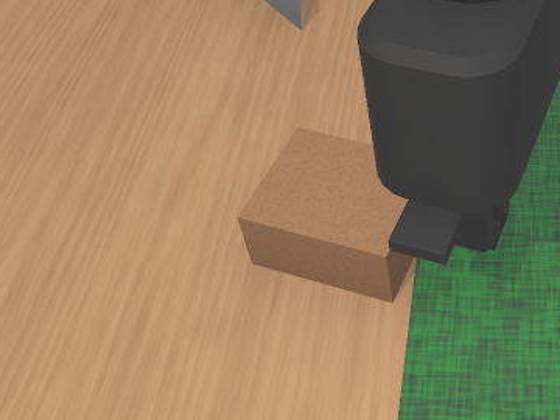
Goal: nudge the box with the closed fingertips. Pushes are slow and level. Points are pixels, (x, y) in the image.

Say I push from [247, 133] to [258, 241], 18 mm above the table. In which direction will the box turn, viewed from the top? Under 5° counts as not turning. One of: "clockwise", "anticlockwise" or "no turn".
anticlockwise
